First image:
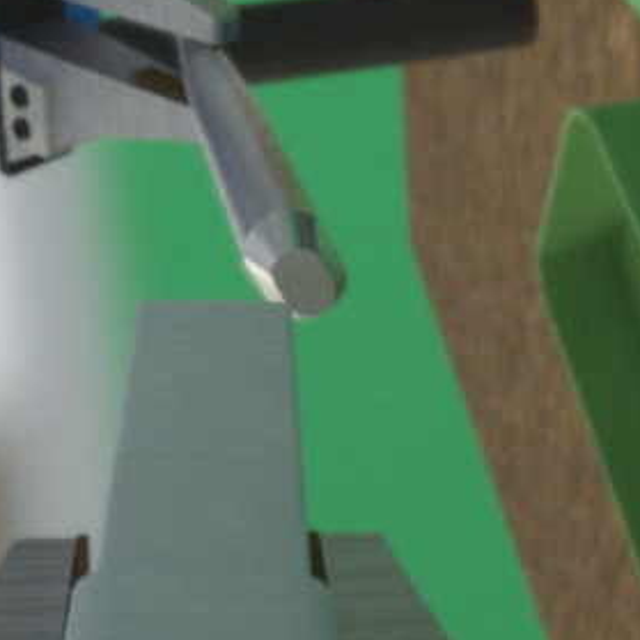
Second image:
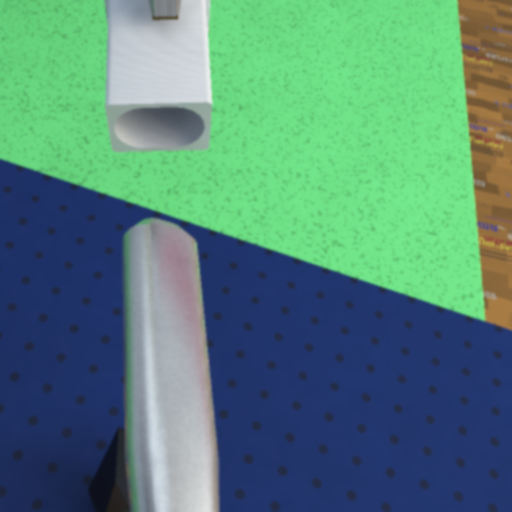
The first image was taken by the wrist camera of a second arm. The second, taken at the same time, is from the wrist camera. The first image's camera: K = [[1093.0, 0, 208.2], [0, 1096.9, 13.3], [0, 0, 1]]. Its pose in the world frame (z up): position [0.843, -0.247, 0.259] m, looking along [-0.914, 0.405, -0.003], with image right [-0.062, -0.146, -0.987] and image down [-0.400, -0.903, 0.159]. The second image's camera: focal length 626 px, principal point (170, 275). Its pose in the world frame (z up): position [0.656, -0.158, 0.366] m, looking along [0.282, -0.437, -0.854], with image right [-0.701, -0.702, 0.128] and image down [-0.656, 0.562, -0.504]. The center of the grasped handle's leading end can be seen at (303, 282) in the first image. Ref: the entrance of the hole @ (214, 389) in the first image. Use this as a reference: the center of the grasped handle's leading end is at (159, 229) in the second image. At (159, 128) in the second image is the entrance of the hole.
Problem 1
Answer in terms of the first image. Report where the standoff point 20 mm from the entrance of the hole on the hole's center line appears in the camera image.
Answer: (217, 284)

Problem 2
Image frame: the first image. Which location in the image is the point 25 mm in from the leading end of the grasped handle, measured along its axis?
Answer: (262, 192)

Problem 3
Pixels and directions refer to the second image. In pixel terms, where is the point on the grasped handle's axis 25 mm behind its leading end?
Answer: (164, 325)

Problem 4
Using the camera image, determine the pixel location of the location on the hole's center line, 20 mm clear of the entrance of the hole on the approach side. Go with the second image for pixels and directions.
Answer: (160, 205)

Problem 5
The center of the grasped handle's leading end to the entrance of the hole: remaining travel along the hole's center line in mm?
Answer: 19.7 mm

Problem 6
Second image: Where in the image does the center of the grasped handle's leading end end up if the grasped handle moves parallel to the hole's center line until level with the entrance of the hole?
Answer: (158, 157)

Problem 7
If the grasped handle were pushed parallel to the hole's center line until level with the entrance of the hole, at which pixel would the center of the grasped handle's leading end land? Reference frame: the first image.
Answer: (313, 386)

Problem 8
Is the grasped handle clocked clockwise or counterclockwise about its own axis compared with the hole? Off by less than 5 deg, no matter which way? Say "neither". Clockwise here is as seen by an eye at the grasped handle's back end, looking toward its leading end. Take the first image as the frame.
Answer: clockwise

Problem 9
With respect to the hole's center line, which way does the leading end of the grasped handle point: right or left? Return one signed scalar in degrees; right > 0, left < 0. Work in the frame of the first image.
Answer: +11

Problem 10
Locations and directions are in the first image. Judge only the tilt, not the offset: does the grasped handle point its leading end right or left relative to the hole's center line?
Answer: right

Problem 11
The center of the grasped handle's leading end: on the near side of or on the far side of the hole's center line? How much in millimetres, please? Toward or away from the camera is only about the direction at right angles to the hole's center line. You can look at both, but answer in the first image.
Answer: 0.3 mm to the near side

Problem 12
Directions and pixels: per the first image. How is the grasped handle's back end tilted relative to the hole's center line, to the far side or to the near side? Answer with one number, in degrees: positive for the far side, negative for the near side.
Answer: +2

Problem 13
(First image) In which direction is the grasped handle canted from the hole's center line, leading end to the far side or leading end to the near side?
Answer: near side

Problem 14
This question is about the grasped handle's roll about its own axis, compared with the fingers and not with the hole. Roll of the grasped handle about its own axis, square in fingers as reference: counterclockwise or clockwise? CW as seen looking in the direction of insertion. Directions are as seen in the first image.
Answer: clockwise

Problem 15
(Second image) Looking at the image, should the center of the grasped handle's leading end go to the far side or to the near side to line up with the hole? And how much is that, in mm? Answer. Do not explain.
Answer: 10.7 mm to the near side

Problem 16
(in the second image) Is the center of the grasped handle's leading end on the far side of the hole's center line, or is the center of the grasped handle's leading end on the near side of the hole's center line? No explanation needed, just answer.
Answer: far side

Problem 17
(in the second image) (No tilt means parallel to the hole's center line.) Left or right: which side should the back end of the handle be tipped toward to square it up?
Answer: Left

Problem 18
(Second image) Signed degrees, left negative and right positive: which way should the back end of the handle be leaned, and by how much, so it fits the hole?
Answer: -2°
